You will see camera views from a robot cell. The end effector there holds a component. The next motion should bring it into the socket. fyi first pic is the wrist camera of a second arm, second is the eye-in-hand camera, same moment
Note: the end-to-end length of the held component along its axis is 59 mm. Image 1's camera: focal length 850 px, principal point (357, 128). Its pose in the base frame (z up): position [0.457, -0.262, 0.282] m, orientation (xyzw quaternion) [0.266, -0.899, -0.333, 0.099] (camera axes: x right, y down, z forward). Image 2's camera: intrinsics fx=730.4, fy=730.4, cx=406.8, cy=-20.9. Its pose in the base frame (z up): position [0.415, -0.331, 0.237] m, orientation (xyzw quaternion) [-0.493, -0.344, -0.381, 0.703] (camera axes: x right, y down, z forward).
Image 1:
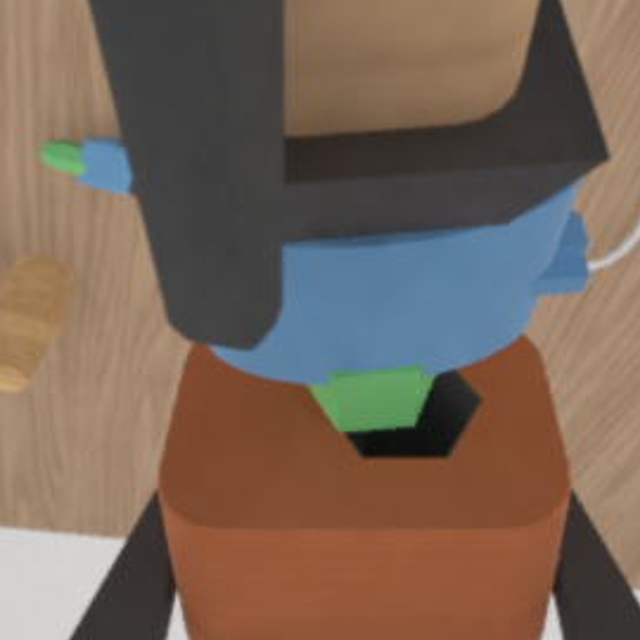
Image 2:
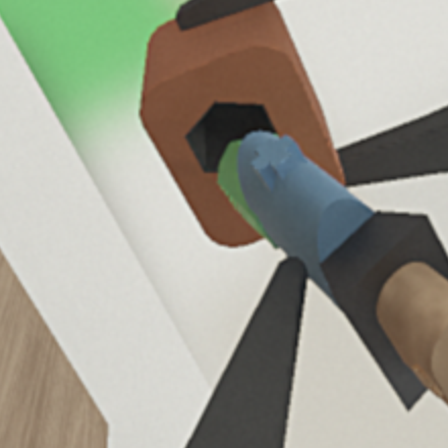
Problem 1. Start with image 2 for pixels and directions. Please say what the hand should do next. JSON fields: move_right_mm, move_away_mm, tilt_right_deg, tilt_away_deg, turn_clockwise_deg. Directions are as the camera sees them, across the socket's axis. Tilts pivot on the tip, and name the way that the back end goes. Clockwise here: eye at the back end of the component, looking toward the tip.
{"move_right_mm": -0.8, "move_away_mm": -3.1, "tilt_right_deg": -22, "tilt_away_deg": 7, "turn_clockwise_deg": 5}
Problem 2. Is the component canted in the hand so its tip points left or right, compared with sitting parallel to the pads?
Left
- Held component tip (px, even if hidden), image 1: (370, 388)
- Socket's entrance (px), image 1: (401, 400)
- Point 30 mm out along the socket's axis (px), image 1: (409, 145)
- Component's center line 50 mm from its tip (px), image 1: (369, 57)
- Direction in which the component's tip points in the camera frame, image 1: [0.01, 0.60, 0.80]
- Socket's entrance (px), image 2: (233, 138)
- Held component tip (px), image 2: (240, 157)
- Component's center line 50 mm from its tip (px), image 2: (421, 320)
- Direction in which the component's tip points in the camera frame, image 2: [-0.61, -0.20, 0.77]
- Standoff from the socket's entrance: 1.5 mm
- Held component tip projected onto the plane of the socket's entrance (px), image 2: (239, 152)
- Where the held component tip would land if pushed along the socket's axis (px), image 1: (370, 399)
